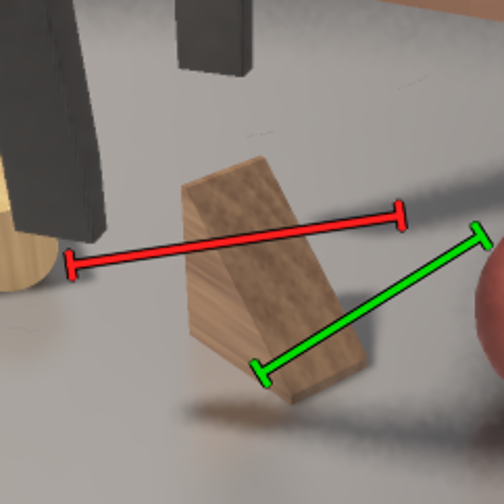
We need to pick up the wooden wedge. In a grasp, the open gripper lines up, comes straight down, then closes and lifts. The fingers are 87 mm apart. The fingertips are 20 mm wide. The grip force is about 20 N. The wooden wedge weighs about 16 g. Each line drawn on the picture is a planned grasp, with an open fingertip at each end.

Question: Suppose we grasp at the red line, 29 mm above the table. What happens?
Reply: It's held firmly, and lifts cleanly.
